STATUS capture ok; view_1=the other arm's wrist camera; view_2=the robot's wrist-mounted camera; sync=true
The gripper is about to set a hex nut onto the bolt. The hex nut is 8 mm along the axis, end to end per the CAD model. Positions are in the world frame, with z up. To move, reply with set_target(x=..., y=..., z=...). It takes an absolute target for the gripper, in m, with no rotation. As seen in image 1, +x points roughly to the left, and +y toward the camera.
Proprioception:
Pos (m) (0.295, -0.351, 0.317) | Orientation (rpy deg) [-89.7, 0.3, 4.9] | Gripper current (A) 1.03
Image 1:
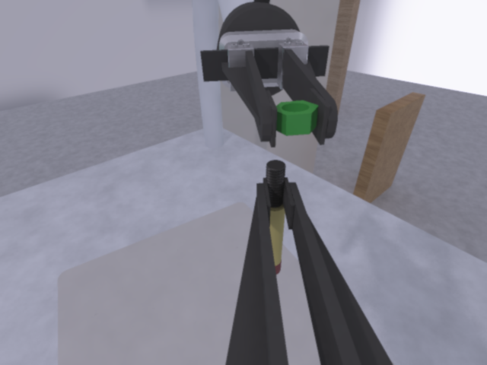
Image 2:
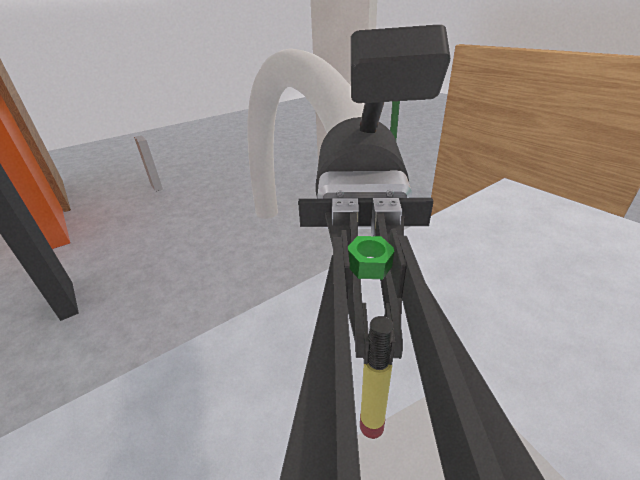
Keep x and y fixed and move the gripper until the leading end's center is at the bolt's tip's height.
set_target(x=0.295, y=-0.351, z=0.294)
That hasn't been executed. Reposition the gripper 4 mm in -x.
set_target(x=0.291, y=-0.351, z=0.317)
